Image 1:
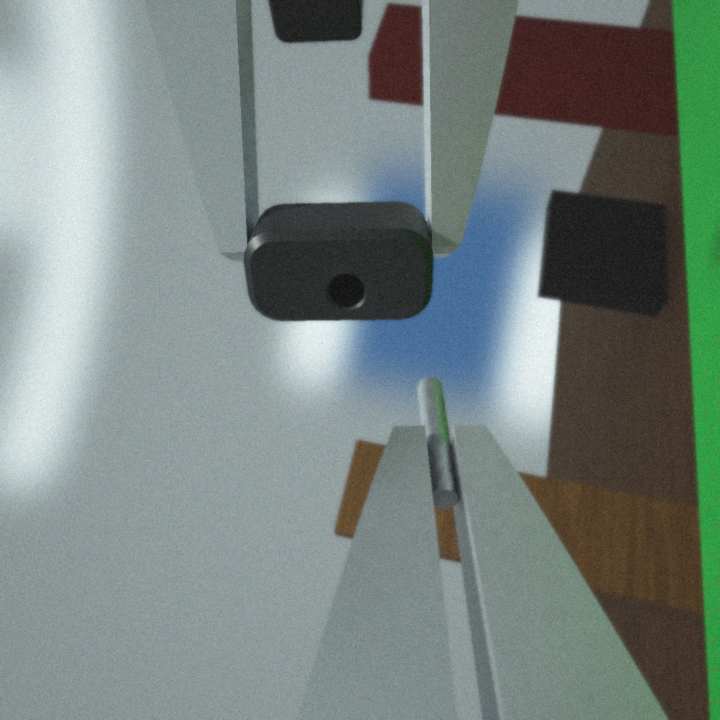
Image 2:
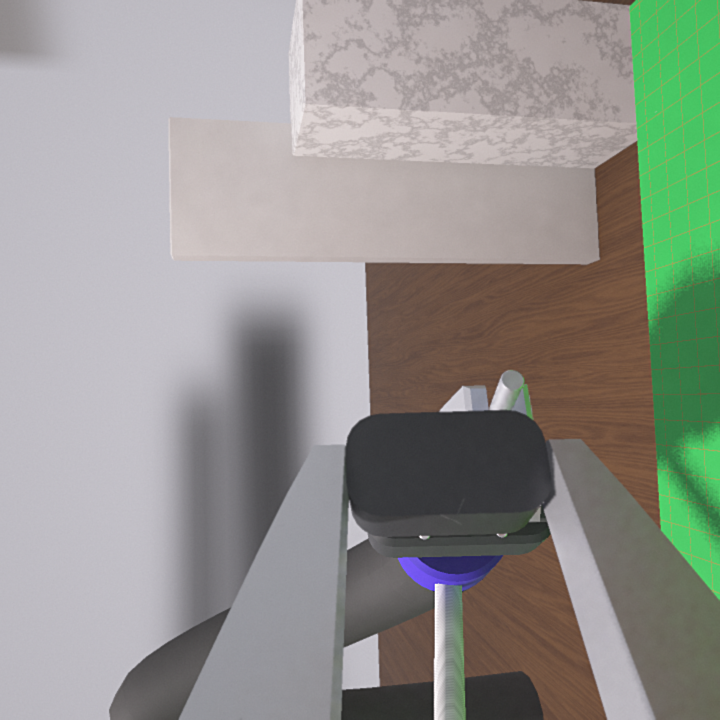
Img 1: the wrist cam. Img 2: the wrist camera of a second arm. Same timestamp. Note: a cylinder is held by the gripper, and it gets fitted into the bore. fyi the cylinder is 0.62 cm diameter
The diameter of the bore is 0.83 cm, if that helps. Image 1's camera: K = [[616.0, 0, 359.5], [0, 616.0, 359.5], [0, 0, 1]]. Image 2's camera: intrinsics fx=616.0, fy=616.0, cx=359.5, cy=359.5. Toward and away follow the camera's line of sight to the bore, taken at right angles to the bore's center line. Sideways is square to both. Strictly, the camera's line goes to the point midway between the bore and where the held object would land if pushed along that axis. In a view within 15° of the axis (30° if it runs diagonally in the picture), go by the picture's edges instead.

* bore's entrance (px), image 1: (346, 292)
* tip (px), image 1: (429, 386)
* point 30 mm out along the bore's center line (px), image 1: (341, 364)
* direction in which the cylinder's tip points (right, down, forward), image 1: [0.02, -0.57, 0.82]
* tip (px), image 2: (512, 380)
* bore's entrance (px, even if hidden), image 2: (445, 476)
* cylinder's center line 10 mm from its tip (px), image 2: (506, 395)
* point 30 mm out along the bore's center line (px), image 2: (437, 510)
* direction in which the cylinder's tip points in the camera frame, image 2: [-0.04, -0.46, -0.89]
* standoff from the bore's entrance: 0.9 mm
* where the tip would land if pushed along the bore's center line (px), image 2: (513, 378)
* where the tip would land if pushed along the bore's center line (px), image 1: (429, 384)
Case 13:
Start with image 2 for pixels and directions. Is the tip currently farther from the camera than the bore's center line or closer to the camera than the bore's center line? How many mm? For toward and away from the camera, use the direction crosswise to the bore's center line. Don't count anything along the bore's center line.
31.7 mm farther
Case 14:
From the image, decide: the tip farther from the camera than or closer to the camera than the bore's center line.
farther
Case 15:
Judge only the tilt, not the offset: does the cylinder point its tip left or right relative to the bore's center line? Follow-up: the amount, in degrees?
1° right
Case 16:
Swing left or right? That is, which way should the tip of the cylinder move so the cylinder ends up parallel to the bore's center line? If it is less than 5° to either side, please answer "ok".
ok
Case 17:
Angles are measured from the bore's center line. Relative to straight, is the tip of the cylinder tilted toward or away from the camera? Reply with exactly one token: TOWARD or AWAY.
TOWARD
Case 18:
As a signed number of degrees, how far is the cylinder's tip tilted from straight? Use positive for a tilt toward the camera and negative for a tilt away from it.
+2°
